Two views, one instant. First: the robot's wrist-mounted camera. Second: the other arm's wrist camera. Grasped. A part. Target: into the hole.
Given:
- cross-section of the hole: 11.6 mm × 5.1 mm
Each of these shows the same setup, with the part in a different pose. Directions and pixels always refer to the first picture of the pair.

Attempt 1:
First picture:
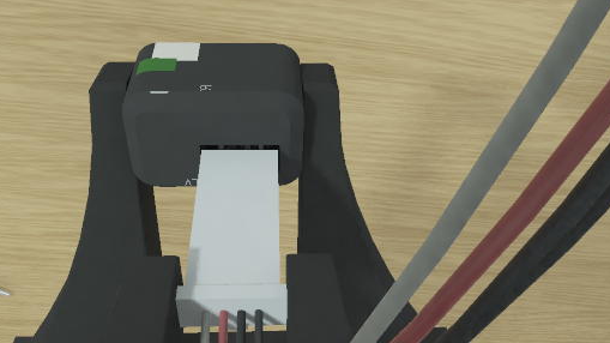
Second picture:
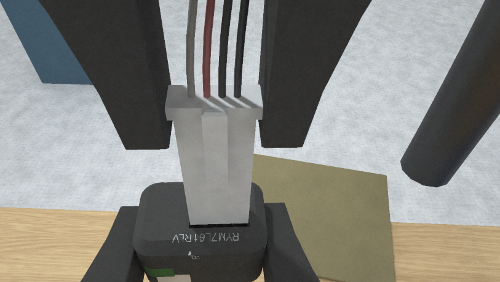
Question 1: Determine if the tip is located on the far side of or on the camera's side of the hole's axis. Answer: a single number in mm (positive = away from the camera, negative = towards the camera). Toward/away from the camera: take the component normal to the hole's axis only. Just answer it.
0
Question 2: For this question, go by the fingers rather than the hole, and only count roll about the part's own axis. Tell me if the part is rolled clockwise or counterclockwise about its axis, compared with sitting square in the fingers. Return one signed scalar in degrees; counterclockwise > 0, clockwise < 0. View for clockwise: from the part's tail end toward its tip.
0
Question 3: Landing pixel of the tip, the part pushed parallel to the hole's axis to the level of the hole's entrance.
(240, 159)
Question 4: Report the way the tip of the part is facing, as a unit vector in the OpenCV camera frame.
[-0.06, -0.66, 0.75]

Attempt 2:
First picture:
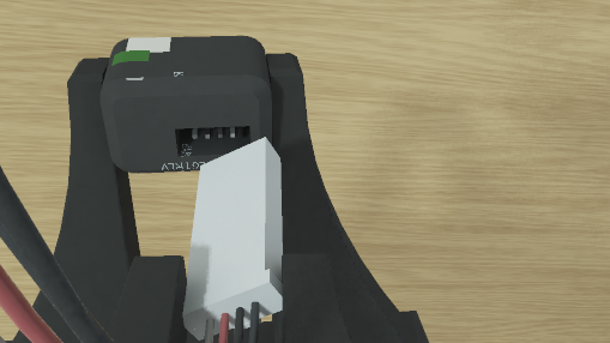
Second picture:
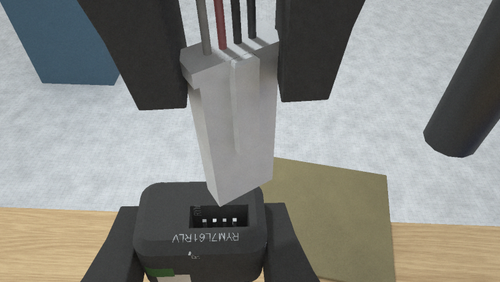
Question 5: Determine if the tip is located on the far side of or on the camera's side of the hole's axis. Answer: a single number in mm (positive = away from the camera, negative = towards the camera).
-2
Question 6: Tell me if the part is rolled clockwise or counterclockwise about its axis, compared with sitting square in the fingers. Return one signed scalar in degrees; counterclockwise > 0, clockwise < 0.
29
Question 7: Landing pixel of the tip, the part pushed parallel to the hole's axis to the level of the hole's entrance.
(238, 132)
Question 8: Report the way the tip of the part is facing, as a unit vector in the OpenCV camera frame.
[-0.06, -0.66, 0.75]

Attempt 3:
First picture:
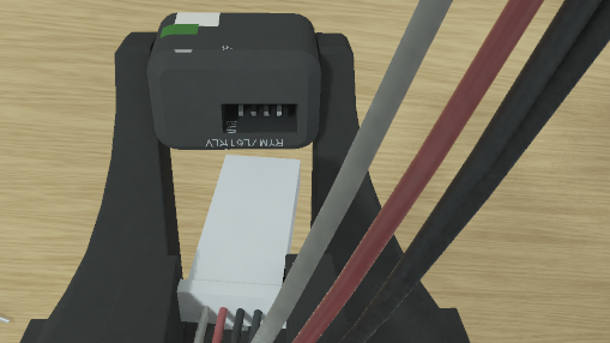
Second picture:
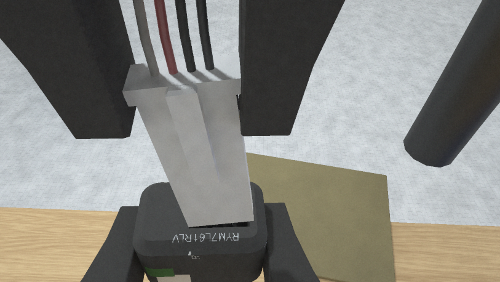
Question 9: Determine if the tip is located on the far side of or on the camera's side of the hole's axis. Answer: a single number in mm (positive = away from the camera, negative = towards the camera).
4
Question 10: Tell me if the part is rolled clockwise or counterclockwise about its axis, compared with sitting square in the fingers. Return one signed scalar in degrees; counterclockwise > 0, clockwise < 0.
0
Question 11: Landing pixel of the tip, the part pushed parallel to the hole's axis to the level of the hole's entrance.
(263, 141)
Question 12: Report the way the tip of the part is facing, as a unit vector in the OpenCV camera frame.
[0.06, -0.61, 0.79]
